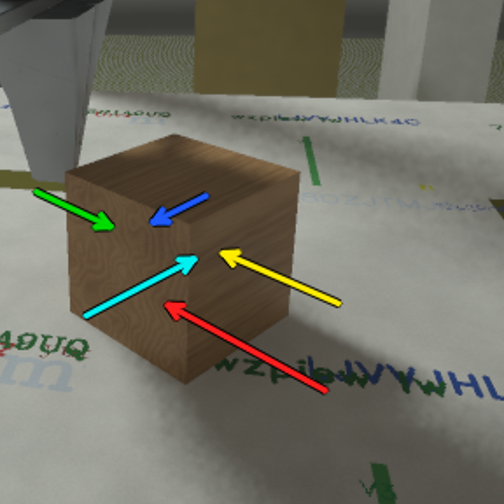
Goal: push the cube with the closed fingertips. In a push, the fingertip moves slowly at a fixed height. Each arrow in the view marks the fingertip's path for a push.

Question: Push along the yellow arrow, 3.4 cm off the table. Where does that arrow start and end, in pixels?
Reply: From [338, 303] to [223, 253]

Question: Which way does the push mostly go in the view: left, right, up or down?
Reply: left

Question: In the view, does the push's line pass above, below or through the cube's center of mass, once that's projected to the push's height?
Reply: Through it

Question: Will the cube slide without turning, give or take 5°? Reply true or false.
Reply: true
